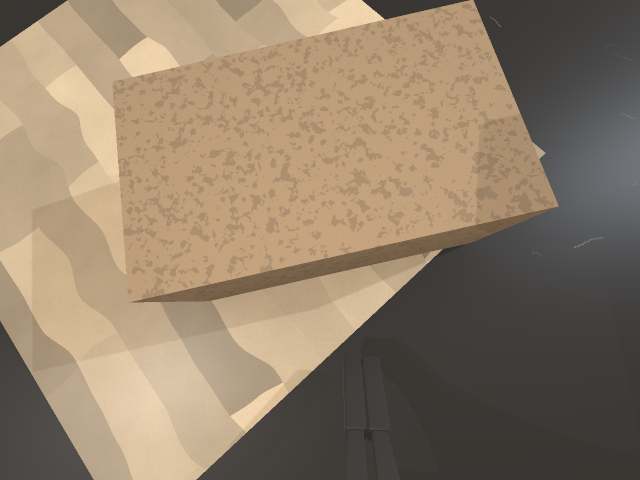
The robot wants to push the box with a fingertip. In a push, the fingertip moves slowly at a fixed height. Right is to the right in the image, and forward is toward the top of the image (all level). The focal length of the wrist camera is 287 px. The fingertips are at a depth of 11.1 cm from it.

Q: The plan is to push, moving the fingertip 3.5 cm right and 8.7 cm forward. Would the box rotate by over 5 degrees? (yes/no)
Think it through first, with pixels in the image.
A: The push goes from [360, 361] to [434, 154].
In the image, it goes mostly up.
The center of mass is at [319, 174]. Projected to the push's height, it's at [321, 188].
The push's line passes right of the center of mass.
Pushing up, right of the center of mass, turns it counterclockwise.
Answer: yes
